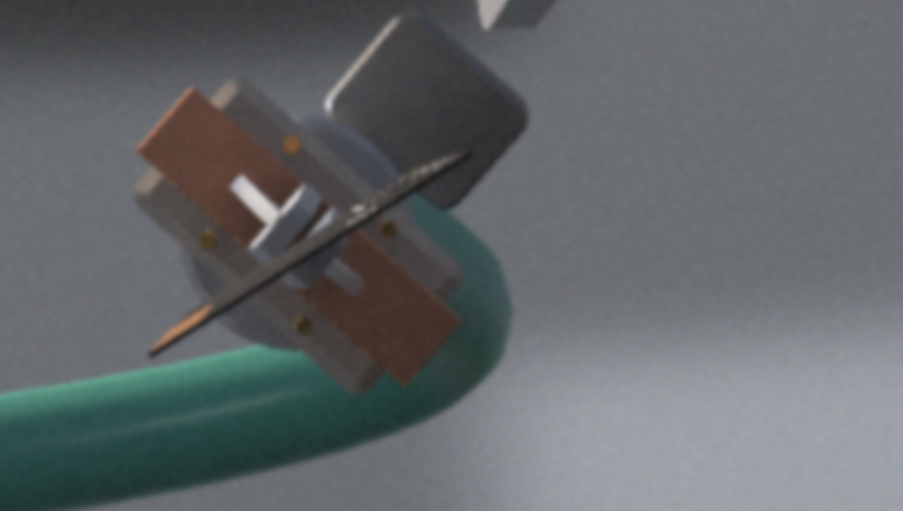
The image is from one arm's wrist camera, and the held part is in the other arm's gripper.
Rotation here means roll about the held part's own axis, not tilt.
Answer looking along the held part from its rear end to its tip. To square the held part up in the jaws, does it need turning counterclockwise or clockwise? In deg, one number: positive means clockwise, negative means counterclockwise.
17
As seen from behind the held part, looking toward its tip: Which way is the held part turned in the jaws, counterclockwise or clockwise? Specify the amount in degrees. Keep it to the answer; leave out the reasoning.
counterclockwise, 17 degrees
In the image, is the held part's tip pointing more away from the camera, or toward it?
toward
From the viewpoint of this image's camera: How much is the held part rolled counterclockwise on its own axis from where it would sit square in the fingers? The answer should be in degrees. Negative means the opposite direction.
-17
